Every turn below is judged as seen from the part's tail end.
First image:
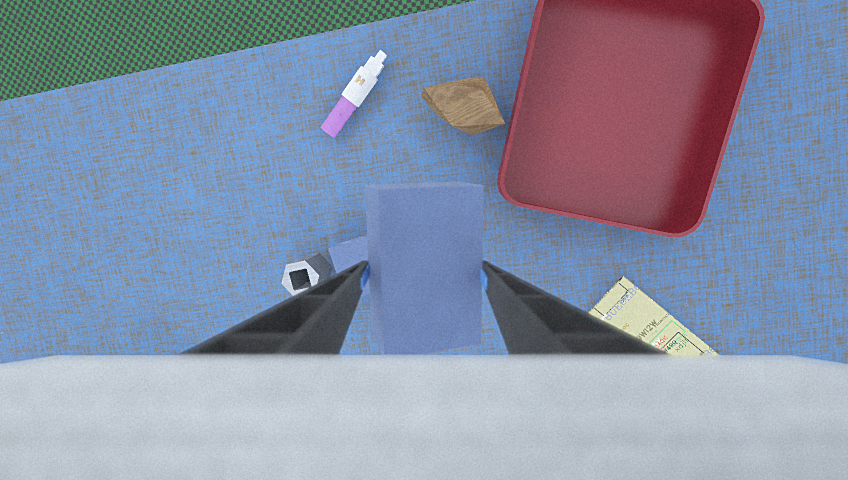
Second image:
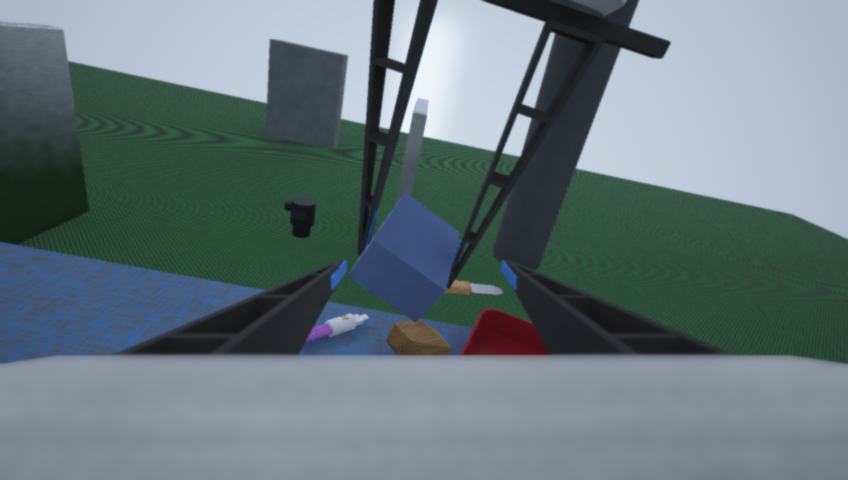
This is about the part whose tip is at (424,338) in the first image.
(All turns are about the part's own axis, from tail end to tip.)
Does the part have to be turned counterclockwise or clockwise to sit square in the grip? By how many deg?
clockwise, 18°
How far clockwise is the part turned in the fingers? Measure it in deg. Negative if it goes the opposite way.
-18
